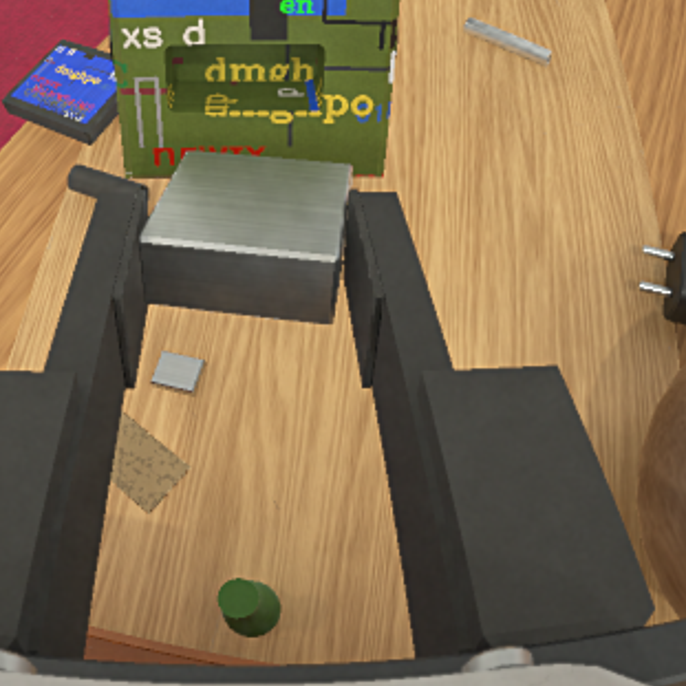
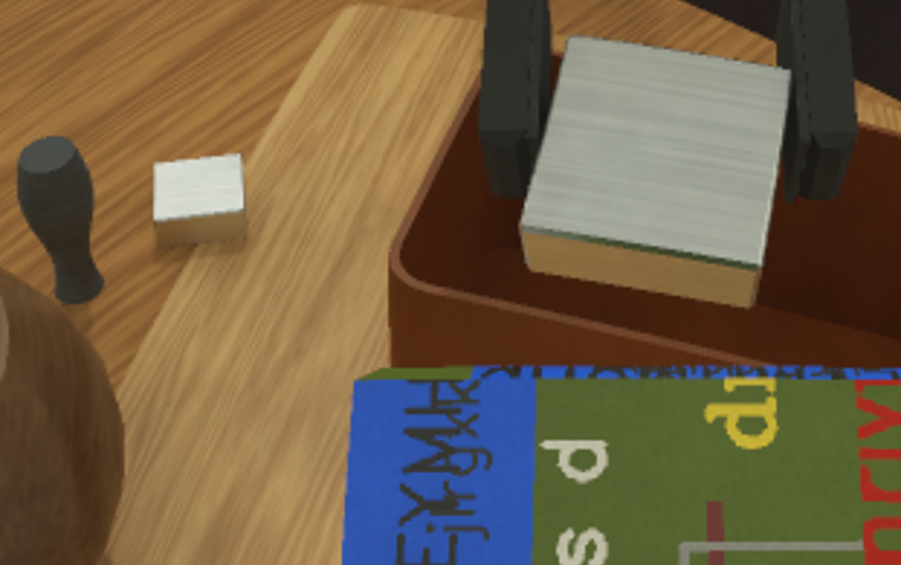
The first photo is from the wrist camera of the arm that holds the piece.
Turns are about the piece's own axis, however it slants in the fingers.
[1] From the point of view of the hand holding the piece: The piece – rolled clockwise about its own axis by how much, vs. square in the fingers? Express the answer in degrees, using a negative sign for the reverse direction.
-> 0
